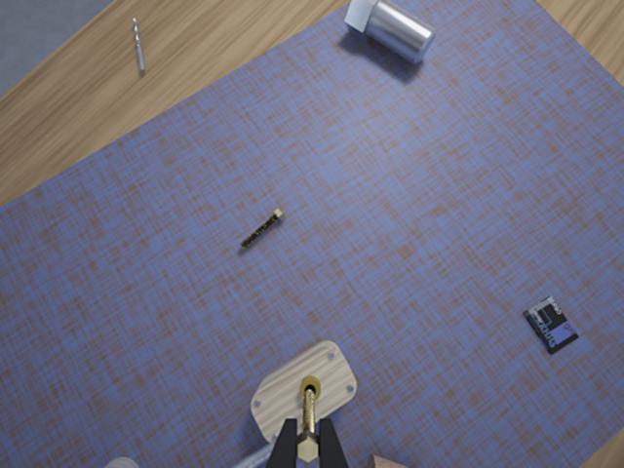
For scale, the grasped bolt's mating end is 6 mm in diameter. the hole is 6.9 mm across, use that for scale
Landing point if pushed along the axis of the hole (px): (309, 388)
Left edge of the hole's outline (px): (304, 390)
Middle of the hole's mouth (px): (310, 390)
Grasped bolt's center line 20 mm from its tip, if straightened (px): (308, 411)
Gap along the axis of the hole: 9.9 mm
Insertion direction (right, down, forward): [0.00, 0.18, 0.98]
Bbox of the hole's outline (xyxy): [304, 384, 316, 397]
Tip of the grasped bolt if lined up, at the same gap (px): (310, 397)
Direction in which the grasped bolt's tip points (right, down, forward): [0.00, 0.00, 1.00]
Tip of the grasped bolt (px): (308, 395)
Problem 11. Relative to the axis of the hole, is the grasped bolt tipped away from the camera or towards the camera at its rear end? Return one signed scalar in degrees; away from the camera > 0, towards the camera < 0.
+11
